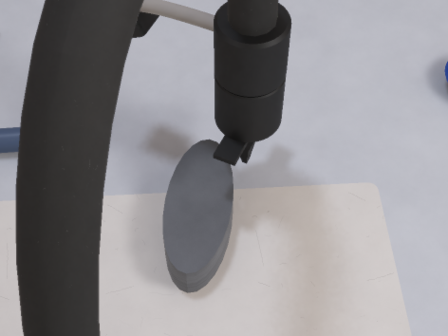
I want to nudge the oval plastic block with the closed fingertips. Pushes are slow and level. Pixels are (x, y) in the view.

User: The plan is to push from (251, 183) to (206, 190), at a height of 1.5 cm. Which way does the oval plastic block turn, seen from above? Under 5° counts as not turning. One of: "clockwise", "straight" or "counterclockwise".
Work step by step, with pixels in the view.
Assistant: In the view, it goes mostly left.
The center of mass is at (199, 213).
The push's line passes above the center of mass.
Pushing left, above the center of mass, turns it counterclockwise.
Answer: counterclockwise
